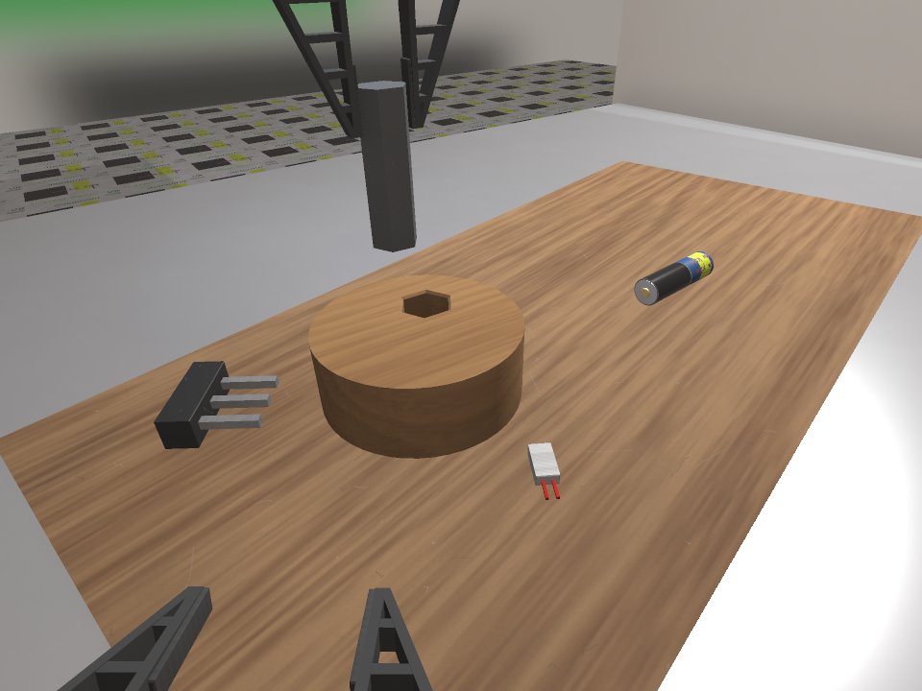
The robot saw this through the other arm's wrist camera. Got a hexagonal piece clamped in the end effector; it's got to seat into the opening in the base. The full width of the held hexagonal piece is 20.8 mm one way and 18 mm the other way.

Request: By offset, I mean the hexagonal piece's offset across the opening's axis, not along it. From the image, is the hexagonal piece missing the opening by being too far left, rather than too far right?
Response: Yes
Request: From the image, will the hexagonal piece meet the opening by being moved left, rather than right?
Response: No
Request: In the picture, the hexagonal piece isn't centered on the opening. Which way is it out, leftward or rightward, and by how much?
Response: Leftward, 10.4 mm
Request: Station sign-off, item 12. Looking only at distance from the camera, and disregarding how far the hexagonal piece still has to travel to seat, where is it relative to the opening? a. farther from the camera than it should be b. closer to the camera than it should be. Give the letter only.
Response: a
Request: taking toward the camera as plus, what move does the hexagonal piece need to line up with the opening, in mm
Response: +31.0 mm
